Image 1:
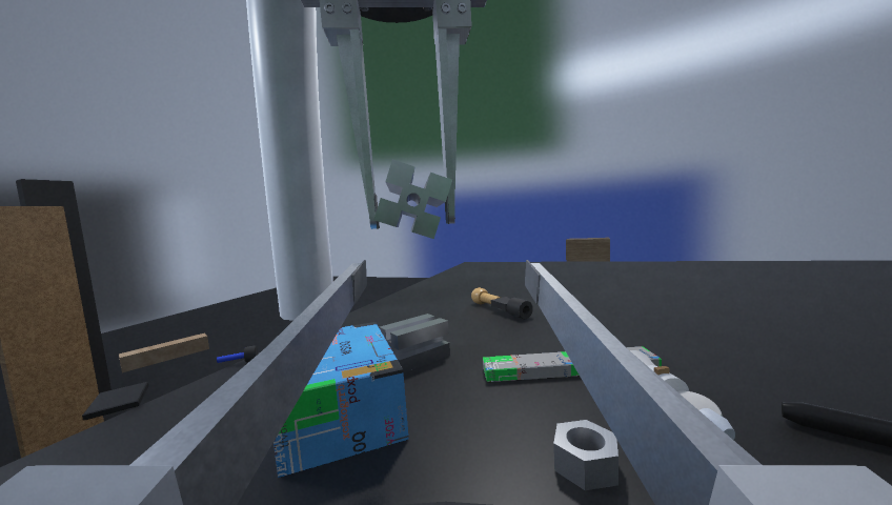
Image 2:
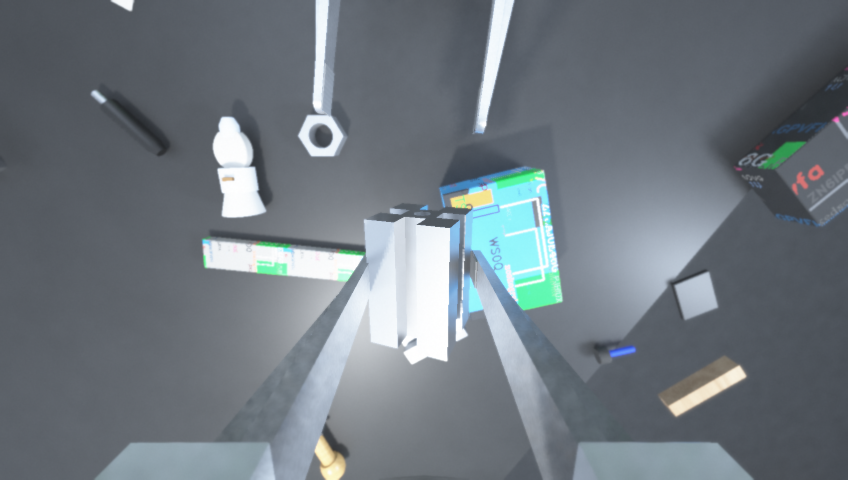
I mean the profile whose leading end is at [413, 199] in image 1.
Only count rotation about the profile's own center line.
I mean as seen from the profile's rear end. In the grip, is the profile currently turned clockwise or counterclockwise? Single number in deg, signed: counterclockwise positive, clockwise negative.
22
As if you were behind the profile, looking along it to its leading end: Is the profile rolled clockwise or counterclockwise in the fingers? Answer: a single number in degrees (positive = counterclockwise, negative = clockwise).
22
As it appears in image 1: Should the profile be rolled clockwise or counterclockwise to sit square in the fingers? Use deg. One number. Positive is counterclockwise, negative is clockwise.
22
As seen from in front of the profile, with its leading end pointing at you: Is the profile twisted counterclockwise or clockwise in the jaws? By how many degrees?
clockwise, 22°
